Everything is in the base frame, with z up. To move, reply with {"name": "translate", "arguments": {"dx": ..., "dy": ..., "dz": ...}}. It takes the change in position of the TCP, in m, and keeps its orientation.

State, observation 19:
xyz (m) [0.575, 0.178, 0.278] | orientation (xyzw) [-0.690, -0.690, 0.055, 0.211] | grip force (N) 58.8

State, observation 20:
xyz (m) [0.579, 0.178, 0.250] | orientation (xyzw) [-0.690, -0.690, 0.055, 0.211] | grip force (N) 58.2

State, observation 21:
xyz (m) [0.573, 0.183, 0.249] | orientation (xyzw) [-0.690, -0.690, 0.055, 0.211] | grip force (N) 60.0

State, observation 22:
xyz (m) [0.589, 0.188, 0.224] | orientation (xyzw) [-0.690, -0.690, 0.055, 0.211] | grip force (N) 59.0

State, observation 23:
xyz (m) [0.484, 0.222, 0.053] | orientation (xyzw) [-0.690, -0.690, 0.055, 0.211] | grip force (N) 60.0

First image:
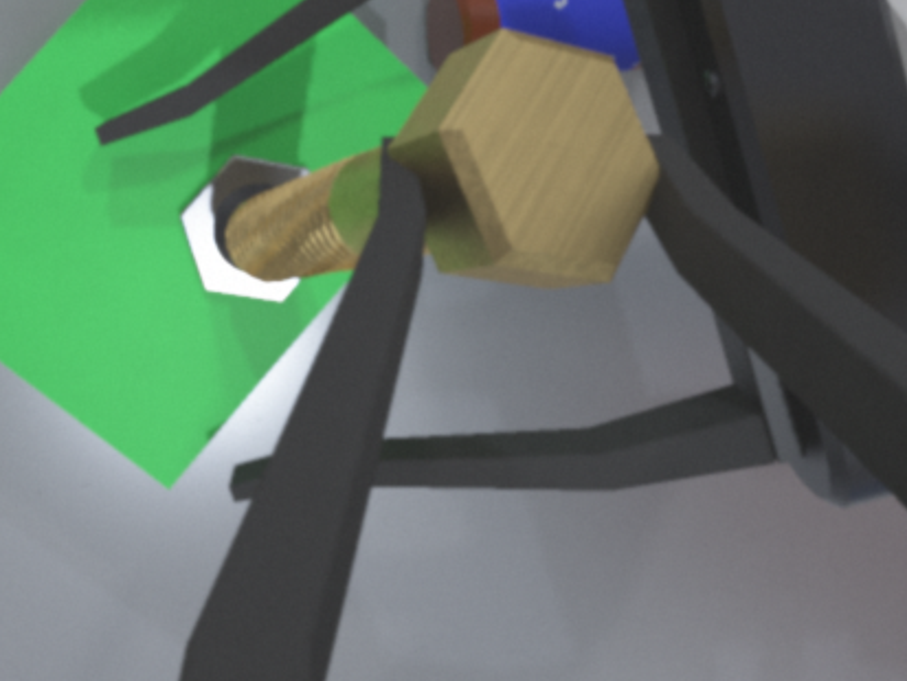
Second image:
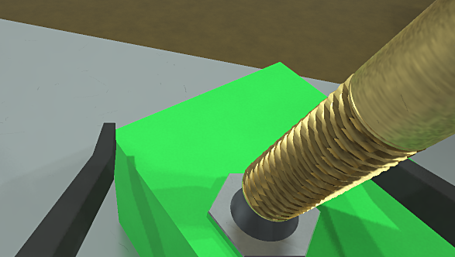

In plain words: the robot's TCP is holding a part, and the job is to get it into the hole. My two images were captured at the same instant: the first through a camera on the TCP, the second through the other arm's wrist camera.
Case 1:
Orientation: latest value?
[-0.690, -0.690, 0.055, 0.211]
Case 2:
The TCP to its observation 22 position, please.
{"name": "translate", "arguments": {"dx": 0.105, "dy": -0.034, "dz": 0.171}}
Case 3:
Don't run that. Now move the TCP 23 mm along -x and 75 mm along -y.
{"name": "translate", "arguments": {"dx": -0.023, "dy": -0.075, "dz": 0.000}}
